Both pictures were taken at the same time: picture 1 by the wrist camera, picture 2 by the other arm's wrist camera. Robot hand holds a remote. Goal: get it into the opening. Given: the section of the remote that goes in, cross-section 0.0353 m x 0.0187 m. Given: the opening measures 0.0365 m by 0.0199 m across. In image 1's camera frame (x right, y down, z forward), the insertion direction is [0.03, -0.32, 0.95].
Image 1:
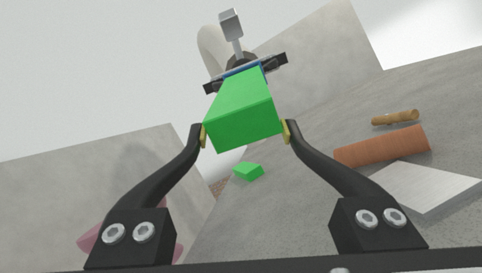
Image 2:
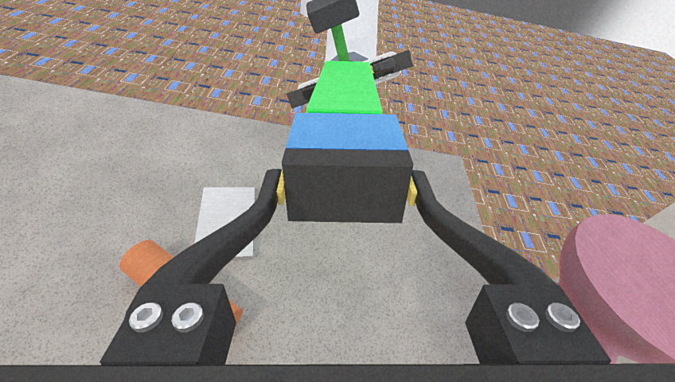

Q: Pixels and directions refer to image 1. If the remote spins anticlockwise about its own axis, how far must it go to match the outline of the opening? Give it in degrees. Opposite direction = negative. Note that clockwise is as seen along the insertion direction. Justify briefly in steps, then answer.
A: Across its tip, its midline runs from [229, 86] to [261, 74]
Matched to the opening, that would run from [229, 86] to [261, 74]
So it's rolled about 0°
Final answer: 0
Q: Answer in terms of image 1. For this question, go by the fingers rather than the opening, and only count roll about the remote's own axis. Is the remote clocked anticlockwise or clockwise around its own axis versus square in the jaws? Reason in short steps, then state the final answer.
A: Across its tip, its midline runs from [229, 86] to [261, 74]
Square in the fingers, that would run from [228, 81] to [261, 80]
So it's rolled about 20° anticlockwise
Final answer: anticlockwise
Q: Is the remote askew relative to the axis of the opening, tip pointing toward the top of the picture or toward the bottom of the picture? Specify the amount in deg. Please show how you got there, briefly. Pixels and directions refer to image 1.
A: Tip at [245, 80]
50 mm back along its center line: [244, 91]
If it were straight, that would be at [244, 86]
The difference has a component of 5.8 px toward the bottom of the picture
At about 1.27 px/mm, that's 5.8 / 1.27 = 4.6 mm
Its tail end leans asin(4.6 / 50) = 5° that way, so its tip points toward the top of the picture
Final answer: up, 5°
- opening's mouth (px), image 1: [244, 79]
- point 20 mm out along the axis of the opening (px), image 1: [244, 81]
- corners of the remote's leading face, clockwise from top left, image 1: [226, 78], [258, 66], [263, 82], [233, 94]
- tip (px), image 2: [343, 129]
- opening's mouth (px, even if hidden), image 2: [344, 141]
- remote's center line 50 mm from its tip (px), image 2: [345, 100]
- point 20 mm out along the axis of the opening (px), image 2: [344, 122]
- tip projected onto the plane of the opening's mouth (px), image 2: [343, 140]
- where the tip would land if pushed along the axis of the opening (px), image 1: [245, 79]
